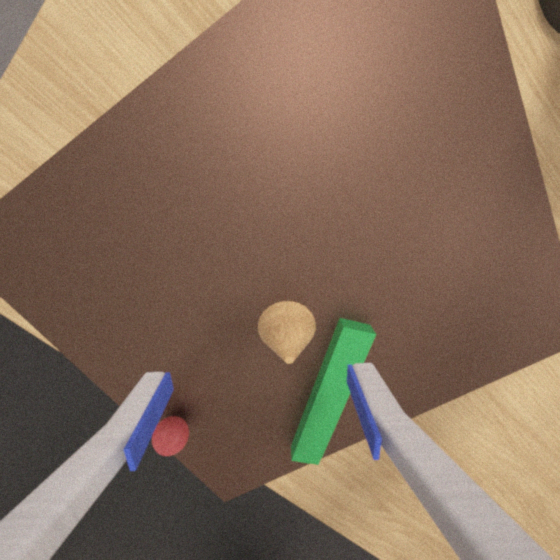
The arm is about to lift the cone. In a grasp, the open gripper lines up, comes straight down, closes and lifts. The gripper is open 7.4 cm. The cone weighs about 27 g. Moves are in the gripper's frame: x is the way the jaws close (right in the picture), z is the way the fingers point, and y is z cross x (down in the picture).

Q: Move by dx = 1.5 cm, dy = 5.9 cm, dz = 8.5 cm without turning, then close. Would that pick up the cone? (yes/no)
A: no

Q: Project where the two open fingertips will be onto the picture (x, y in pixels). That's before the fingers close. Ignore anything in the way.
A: (241, 365) and (336, 361)

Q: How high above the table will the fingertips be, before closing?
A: 5.3 cm

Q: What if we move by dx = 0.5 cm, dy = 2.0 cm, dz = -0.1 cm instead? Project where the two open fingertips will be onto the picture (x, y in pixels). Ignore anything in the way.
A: (191, 417) and (357, 410)

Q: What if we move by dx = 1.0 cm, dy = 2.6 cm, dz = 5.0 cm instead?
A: (222, 358) and (340, 353)
